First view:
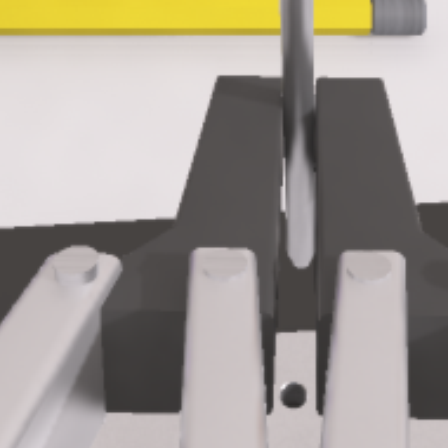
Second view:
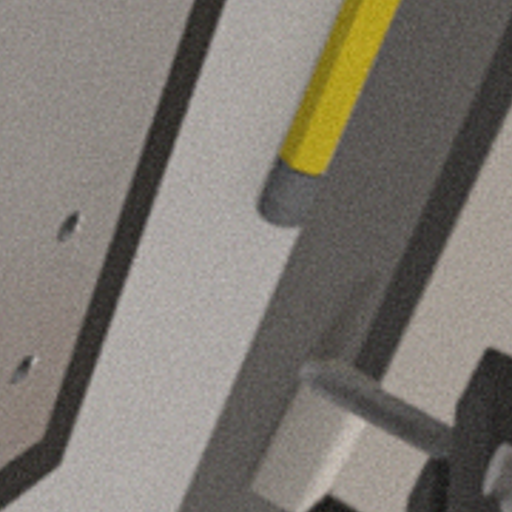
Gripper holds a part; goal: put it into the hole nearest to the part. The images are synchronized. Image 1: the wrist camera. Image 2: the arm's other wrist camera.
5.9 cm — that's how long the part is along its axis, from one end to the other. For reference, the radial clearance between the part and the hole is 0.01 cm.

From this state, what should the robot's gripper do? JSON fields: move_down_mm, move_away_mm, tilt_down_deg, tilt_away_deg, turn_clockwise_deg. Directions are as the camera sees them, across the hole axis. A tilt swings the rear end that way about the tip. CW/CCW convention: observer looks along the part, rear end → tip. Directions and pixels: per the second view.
{"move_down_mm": -0.4, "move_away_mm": -1.4, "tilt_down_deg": 2, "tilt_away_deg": -1, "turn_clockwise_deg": 0}
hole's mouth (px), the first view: (293, 395)
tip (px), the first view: (301, 260)
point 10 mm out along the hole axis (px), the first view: (293, 360)
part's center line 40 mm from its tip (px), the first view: (297, 59)
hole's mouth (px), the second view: (70, 226)
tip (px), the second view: (304, 367)
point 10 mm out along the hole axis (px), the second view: (136, 265)
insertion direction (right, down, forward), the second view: [-0.87, -0.48, 0.14]
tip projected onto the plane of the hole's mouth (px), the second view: (72, 231)
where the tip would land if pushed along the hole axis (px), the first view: (299, 389)
